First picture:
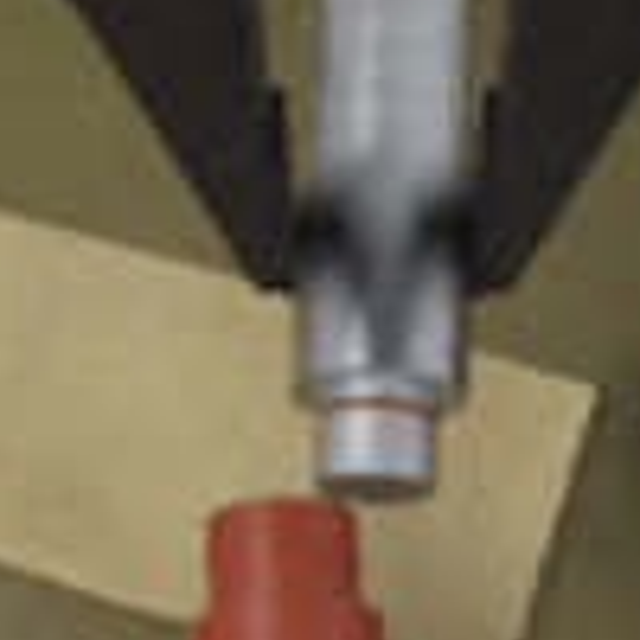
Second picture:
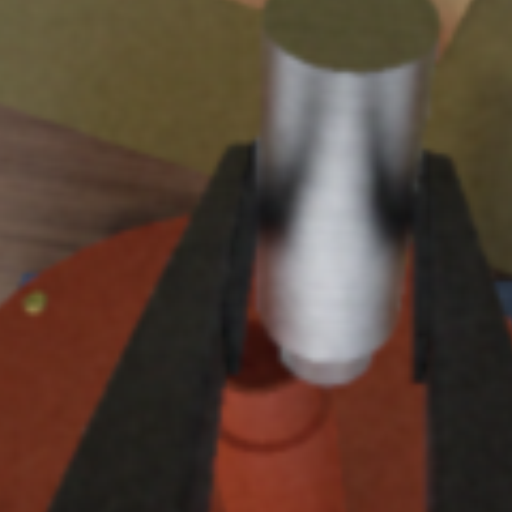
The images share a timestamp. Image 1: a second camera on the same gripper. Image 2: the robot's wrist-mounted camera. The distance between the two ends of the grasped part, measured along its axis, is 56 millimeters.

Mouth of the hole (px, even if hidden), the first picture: (280, 521)
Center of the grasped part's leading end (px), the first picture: (375, 489)
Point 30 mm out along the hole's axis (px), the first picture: (267, 258)
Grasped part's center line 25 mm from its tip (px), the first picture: (383, 261)
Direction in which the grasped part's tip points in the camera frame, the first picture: [-0.03, 0.98, -0.19]
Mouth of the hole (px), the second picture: (259, 352)
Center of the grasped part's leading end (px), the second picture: (326, 349)
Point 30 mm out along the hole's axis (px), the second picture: (236, 189)
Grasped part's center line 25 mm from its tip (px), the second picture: (334, 225)
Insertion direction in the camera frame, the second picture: [-0.06, 0.75, 0.66]
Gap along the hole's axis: 2.2 mm
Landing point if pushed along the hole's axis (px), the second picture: (327, 360)
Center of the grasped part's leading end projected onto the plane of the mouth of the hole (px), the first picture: (376, 510)
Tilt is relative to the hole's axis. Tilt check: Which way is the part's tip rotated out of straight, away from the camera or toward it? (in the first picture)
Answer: The tip is rotated 4° away from the camera.
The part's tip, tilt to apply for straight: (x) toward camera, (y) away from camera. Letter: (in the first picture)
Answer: x
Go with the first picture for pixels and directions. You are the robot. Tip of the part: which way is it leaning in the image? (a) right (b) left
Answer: b
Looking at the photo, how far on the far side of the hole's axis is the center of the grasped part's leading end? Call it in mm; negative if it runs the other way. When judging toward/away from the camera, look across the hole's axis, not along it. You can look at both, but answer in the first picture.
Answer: -1.5
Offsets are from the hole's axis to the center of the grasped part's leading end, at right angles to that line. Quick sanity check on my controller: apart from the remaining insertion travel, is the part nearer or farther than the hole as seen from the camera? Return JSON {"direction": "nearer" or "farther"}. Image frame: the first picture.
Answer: {"direction": "nearer"}
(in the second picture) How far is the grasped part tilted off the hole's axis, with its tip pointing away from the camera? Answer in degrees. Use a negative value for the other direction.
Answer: 5
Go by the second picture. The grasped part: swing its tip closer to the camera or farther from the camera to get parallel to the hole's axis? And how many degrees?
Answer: 5° closer
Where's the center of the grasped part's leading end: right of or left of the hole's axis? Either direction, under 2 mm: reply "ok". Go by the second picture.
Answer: Right
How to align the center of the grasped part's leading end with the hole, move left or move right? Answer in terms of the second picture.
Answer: Left
